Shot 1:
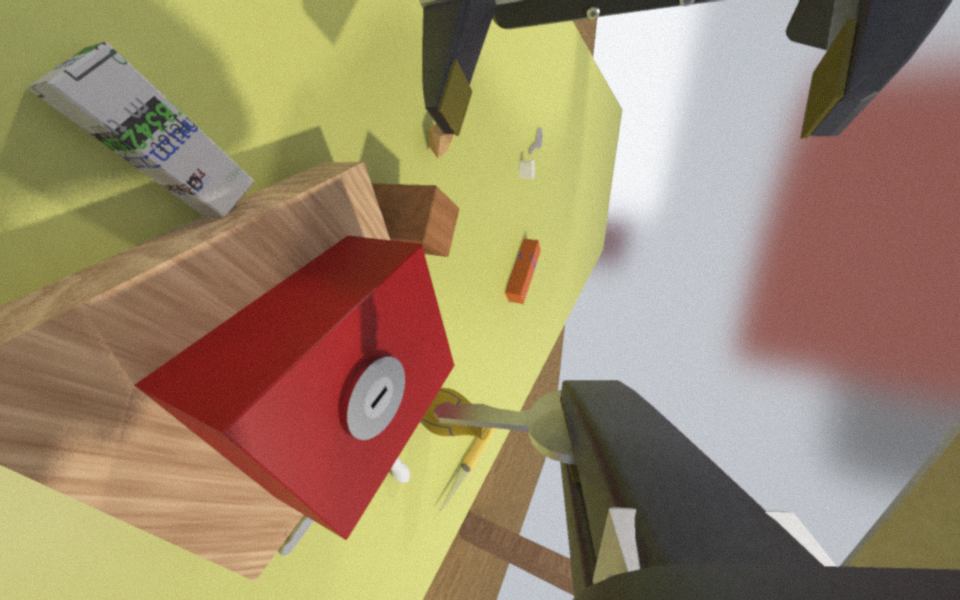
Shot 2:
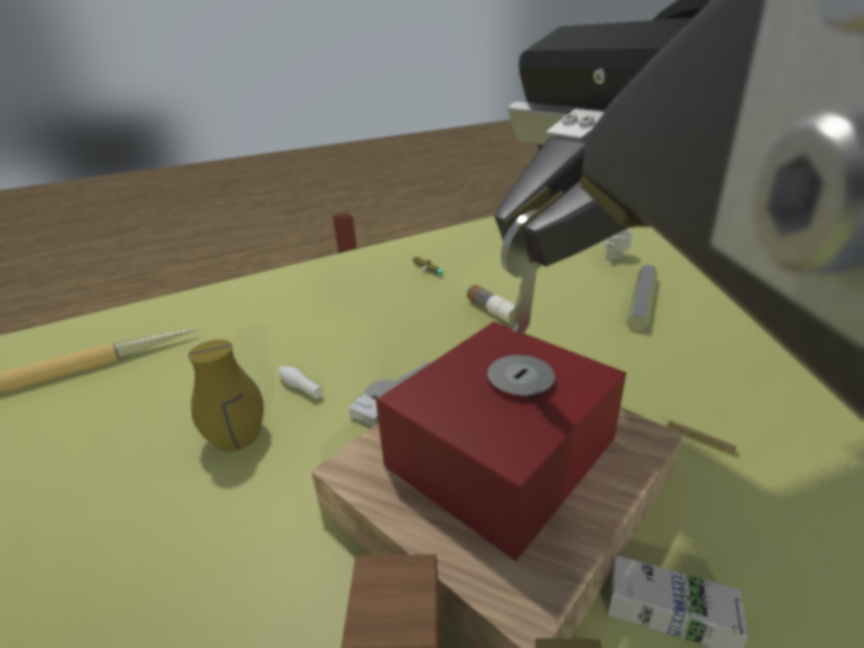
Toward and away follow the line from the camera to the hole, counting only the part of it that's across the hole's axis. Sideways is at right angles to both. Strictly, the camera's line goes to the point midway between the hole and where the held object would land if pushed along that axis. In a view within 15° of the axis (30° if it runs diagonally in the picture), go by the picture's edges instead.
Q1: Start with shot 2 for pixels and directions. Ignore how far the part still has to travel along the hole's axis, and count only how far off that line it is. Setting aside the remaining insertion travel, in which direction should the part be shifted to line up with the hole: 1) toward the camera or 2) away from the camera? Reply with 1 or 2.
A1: 2
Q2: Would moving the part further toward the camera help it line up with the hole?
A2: No
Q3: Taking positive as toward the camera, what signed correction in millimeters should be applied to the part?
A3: -2 mm
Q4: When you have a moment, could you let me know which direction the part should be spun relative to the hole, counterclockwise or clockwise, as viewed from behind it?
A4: Counterclockwise
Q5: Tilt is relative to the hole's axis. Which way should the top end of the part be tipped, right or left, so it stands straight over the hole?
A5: It should be tipped left.
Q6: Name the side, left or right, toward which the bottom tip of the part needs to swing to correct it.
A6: right
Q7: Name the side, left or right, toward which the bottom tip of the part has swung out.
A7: left
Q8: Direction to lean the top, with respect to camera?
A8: Away from the camera.
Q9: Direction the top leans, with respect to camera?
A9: Toward the camera.
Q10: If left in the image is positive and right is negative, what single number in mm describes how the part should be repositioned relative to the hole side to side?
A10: -1 mm
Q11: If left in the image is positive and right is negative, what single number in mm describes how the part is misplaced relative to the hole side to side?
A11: +1 mm
